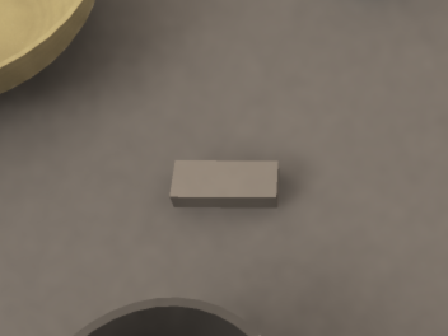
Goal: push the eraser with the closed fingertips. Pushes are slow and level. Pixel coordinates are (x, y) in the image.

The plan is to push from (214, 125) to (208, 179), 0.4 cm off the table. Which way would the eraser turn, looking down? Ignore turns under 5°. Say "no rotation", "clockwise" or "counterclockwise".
counterclockwise
